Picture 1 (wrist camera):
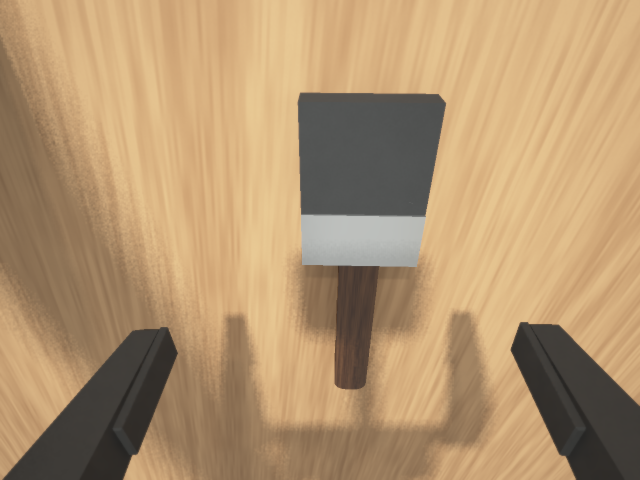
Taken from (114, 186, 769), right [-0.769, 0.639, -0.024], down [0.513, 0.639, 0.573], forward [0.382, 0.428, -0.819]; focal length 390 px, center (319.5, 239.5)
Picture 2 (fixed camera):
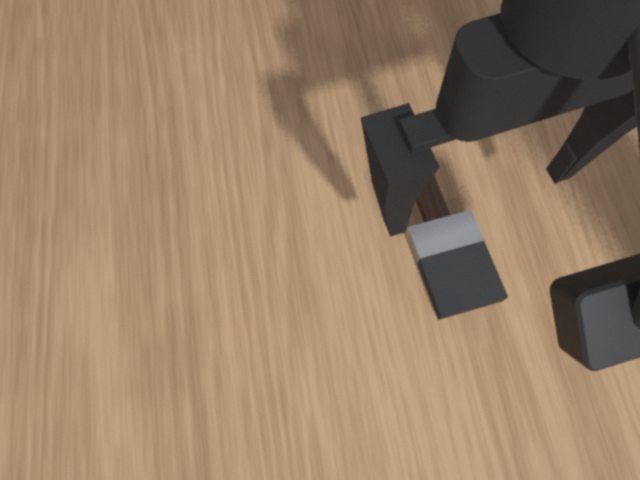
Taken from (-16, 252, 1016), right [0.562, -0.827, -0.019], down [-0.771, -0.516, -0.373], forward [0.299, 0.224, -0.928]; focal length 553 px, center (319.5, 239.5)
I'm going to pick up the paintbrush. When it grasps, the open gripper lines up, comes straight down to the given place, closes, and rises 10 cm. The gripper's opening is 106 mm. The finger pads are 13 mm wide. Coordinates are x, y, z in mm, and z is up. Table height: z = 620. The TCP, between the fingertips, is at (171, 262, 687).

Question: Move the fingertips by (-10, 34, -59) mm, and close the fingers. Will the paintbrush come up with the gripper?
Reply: Yes.

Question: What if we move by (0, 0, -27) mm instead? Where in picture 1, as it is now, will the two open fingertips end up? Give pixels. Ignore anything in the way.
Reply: (197, 283) and (485, 277)

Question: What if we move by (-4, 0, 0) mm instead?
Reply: (181, 334) and (527, 329)

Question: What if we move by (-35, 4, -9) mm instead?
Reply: (264, 276) and (623, 269)

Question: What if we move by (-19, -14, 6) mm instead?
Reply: (168, 300) and (571, 293)

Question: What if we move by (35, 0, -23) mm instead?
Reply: (138, 331) and (406, 327)

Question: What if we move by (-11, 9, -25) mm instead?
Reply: (233, 287) and (527, 281)
